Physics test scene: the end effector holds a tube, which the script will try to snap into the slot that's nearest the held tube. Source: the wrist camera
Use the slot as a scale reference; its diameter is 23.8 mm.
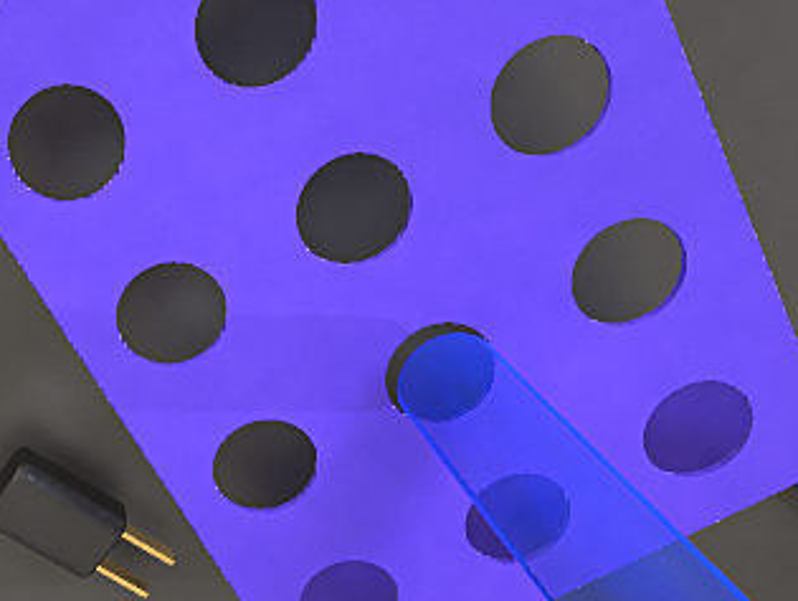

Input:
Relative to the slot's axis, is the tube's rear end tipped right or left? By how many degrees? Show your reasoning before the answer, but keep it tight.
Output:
Tip at (447, 379)
50 mm back along its center line: (552, 499)
If it were straight, that would be at (539, 492)
The difference has a component of 14.5 px right
At about 5.78 px/mm, that's 14.5 / 5.78 = 2.5 mm
Its rear end leans asin(2.5 / 50) = 3° that way, so its tip points left
Answer: right, 3°
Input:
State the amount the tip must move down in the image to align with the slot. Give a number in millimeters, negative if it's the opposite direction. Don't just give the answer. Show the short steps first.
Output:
Tip at (447, 379), slot at (440, 373)
Gap along the axis ≈ 6.9 mm
Pushed straight in, it lands at (437, 366)
Its miss has a component of 7.2 px up in the image
Scale that way ≈ 4.32 px/mm
Offset = 7.2 / 4.32 = 1.7 mm
Answer: +1.7
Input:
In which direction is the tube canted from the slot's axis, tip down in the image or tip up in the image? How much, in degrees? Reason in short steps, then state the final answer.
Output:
Tip at (447, 379)
50 mm back along its center line: (552, 499)
If it were straight, that would be at (539, 492)
The difference has a component of 7.1 px down in the image
At about 5.19 px/mm, that's 7.1 / 5.19 = 1.4 mm
Its rear end leans asin(1.4 / 50) = 2° that way, so its tip points up in the image
Answer: up, 2°
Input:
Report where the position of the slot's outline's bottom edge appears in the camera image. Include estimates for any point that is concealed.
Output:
(432, 423)
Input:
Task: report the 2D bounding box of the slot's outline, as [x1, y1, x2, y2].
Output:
[385, 322, 495, 423]
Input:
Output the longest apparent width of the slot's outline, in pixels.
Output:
114 px
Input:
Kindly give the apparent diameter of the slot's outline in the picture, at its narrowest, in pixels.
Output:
96 px
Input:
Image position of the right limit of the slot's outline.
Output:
(495, 373)
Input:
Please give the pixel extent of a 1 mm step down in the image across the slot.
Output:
4.3
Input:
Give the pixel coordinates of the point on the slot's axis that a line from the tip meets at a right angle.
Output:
(450, 386)
